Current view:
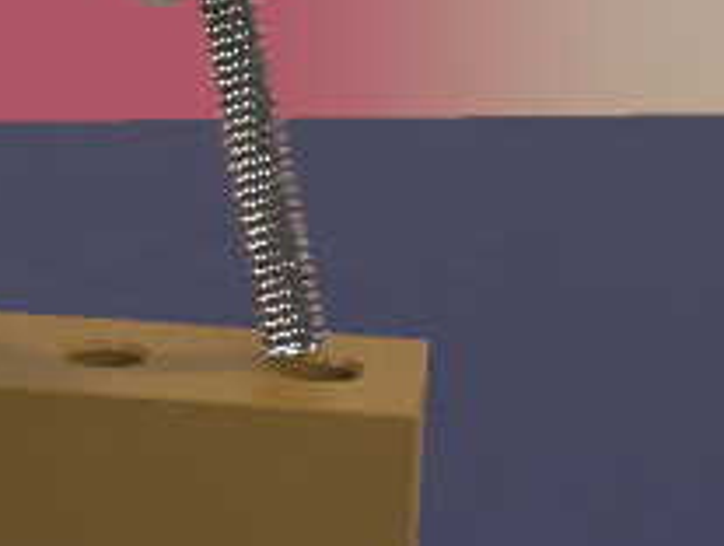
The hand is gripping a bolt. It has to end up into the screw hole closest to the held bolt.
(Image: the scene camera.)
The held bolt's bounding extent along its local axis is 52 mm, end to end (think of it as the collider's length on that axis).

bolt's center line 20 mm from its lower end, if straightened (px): [303, 183]
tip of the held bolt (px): [296, 351]
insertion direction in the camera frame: [-0.01, 0.97, 0.26]
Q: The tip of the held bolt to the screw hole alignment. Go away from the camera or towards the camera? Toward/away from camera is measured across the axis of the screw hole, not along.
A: towards
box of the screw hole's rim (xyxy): [277, 356, 360, 380]
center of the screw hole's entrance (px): [318, 368]
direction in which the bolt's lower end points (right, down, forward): [0.20, 0.98, 0.09]
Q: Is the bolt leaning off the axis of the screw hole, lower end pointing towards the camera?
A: yes
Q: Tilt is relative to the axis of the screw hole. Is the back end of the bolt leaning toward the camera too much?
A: No
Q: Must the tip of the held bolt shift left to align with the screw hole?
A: no
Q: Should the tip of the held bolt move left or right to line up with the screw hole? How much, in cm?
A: 0.27 cm right
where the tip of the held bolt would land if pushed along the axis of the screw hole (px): [295, 360]
